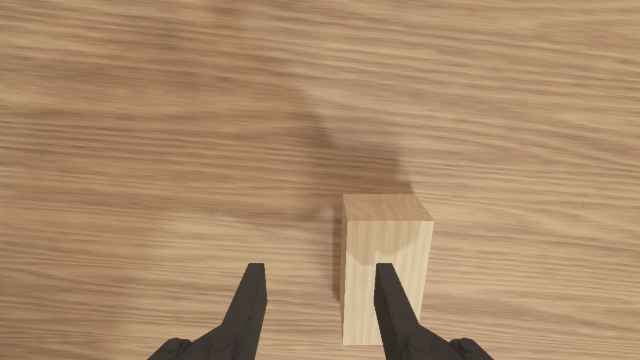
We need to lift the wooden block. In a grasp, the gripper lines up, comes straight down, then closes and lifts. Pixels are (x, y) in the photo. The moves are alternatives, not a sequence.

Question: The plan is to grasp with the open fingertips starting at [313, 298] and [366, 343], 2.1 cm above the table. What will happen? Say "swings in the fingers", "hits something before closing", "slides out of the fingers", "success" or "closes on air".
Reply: slides out of the fingers

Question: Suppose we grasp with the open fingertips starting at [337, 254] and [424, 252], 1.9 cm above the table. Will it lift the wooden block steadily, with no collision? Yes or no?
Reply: Yes

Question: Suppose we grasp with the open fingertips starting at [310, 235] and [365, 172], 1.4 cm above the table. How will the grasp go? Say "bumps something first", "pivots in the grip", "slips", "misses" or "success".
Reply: slips

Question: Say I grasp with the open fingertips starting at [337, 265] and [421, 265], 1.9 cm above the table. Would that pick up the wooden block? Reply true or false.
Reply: true

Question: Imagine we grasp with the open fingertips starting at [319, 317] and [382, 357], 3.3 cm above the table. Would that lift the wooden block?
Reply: No

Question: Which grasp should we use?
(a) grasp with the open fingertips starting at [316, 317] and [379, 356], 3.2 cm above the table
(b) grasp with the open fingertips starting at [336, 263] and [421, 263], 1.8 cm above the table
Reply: (b)

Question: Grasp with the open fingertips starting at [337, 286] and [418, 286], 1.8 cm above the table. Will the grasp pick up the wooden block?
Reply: Yes
